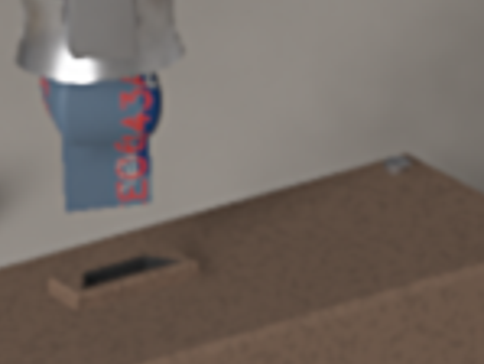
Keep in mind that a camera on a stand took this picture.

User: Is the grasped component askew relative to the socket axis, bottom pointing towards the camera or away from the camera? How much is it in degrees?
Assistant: 1.2° towards

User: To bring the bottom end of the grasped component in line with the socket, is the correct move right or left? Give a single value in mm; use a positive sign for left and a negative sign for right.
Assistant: -1.5

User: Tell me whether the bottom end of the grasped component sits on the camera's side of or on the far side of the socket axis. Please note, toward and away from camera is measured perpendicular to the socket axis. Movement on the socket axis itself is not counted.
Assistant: Camera's side

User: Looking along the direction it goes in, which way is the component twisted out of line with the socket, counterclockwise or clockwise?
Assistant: It's twisted 17.1° clockwise out of line.

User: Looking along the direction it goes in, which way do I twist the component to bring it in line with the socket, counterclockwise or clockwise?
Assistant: Twist it 17.1° counterclockwise.

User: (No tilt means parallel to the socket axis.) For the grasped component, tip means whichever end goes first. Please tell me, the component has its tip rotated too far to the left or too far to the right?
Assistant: Too far to the left.

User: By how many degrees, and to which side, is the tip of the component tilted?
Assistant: 2.2° to the left

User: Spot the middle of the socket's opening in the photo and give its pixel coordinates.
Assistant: (123, 269)

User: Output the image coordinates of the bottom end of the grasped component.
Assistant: (106, 204)

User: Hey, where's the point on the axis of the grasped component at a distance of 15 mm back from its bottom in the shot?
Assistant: (101, 102)

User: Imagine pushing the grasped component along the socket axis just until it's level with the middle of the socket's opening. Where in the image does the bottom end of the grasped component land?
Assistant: (112, 275)

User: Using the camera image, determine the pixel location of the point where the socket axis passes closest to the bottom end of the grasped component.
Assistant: (117, 198)
